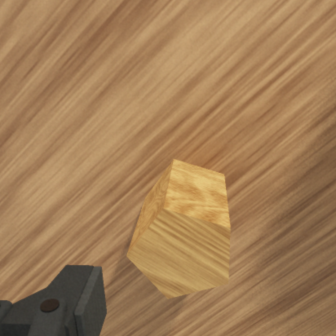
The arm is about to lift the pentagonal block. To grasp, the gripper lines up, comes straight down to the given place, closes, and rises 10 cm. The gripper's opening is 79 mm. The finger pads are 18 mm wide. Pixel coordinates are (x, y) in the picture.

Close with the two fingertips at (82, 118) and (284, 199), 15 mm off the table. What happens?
It slips out as the fingers close.
